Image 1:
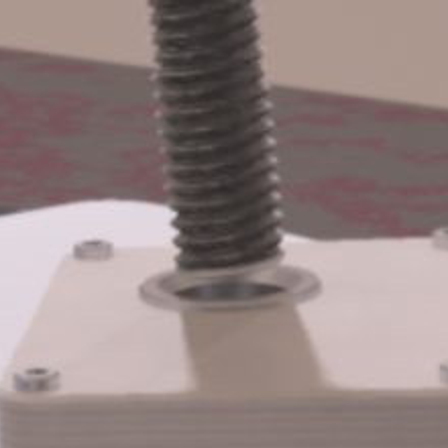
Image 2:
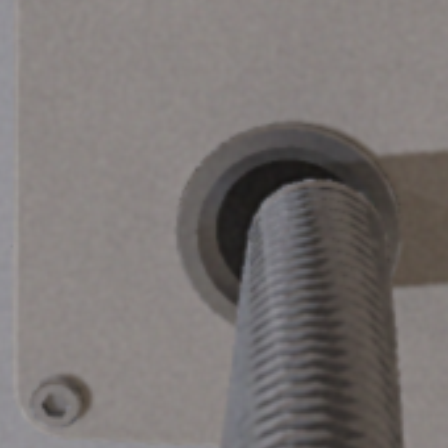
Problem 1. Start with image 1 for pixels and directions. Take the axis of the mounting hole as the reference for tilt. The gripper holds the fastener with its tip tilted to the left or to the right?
The tip is tilted to the right.
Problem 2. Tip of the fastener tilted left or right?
Right
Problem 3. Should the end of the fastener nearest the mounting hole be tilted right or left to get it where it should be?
left
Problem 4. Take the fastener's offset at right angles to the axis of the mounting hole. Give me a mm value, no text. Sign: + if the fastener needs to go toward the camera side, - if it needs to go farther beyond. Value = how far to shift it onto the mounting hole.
-3
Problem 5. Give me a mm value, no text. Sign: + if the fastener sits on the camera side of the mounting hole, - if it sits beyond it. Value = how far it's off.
3
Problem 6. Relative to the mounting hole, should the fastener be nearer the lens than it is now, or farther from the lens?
Farther
